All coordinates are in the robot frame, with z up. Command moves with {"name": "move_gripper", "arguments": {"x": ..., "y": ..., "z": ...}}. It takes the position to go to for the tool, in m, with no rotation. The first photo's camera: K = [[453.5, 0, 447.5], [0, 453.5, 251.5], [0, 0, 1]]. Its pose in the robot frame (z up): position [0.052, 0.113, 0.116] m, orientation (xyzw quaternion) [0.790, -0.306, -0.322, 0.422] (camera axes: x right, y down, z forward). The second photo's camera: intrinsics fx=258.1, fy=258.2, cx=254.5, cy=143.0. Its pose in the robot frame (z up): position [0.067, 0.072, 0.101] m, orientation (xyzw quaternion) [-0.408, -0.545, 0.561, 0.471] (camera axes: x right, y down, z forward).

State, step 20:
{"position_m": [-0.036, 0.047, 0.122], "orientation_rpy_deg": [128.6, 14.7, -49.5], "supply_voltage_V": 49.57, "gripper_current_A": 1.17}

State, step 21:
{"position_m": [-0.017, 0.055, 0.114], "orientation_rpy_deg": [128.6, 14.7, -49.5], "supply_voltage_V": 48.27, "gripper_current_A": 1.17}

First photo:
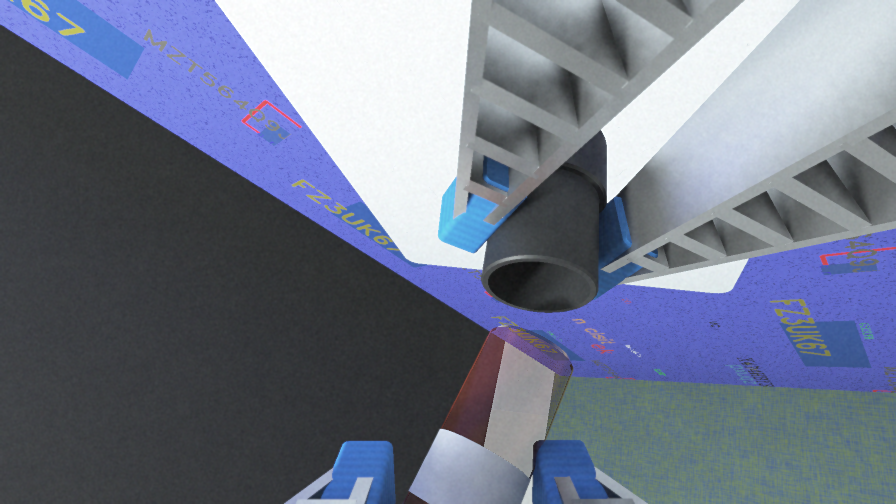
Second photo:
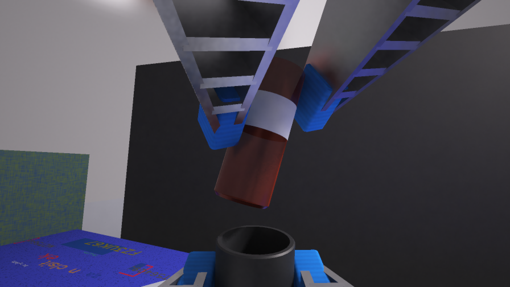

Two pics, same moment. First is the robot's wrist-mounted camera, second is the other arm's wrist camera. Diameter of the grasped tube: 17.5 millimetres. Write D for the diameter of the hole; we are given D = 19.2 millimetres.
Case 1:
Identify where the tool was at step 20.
[-0.036, 0.047, 0.122]

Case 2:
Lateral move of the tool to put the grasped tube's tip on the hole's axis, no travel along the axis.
{"name": "move_gripper", "arguments": {"x": -0.011, "y": 0.061, "z": 0.113}}
